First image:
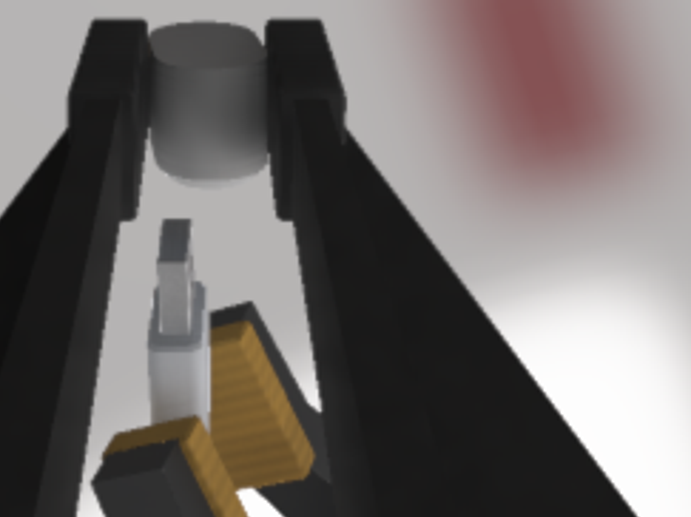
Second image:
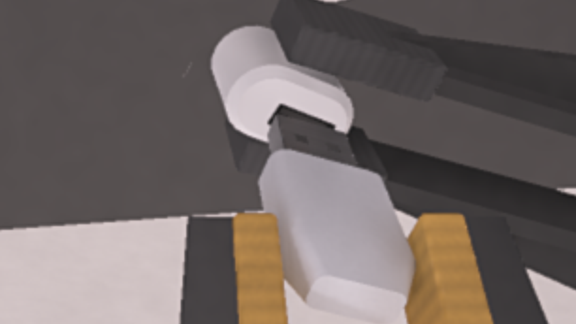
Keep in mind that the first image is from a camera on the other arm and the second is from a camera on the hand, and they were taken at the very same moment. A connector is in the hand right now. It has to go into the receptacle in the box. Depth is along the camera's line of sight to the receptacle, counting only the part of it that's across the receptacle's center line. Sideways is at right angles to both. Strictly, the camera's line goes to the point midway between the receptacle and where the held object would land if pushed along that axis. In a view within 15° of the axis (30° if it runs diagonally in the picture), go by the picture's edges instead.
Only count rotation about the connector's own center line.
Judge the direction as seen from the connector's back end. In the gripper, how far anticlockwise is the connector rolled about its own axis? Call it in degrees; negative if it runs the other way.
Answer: -17
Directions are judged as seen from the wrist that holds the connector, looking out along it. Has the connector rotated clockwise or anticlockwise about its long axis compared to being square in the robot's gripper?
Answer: Clockwise
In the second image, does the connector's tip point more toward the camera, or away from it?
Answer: Away
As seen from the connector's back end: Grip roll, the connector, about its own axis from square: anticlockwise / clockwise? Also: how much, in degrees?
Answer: 17° clockwise
